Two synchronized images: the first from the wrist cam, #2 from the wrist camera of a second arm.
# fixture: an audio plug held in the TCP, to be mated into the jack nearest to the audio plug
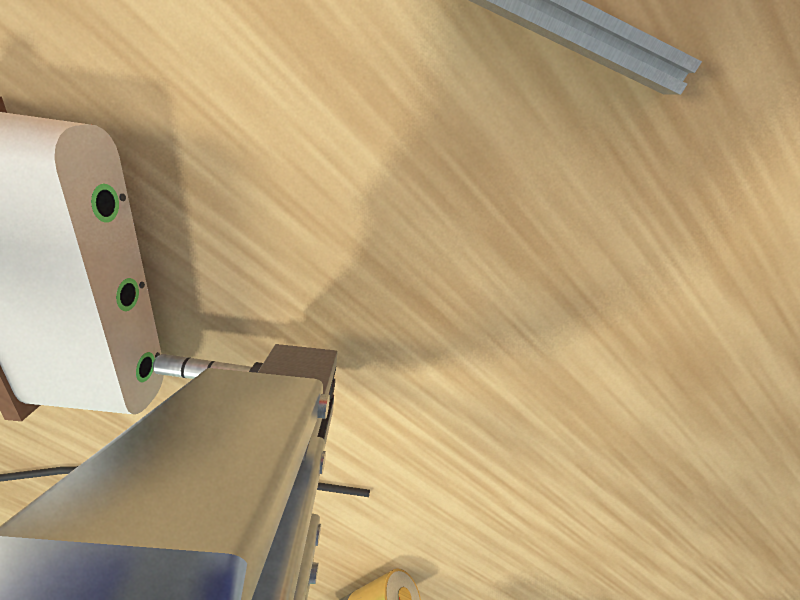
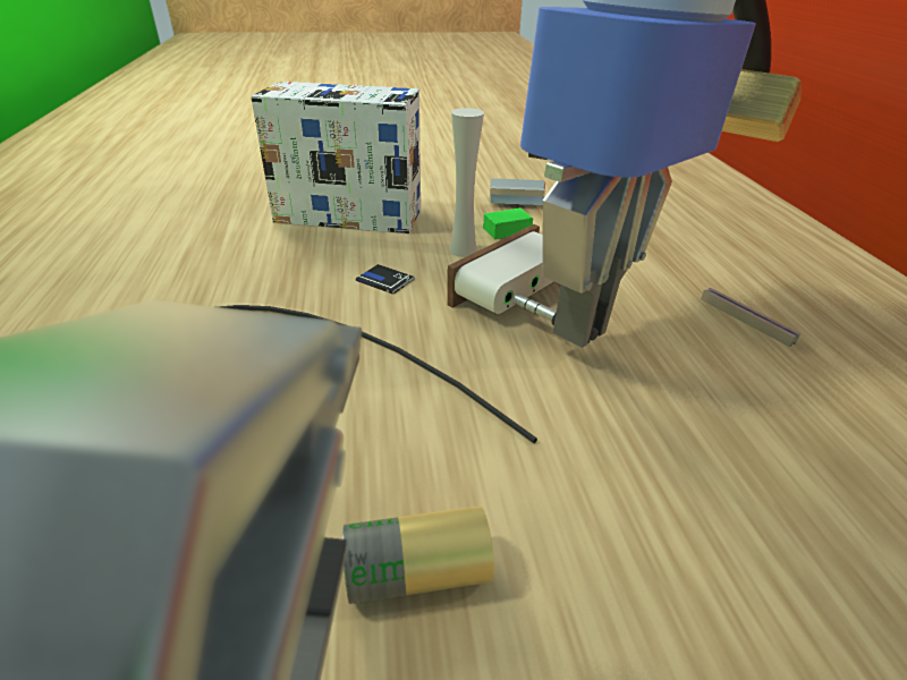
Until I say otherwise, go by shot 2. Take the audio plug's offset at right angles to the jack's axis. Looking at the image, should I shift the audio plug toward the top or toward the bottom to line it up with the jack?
Shift it toward the bottom of the image.
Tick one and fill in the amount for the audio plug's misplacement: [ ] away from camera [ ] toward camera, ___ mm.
Away from camera, 1.6 mm
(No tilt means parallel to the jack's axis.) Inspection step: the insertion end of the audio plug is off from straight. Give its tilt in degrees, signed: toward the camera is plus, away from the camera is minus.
-2°
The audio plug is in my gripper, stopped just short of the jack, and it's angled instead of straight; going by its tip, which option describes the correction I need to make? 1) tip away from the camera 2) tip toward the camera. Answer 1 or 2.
2
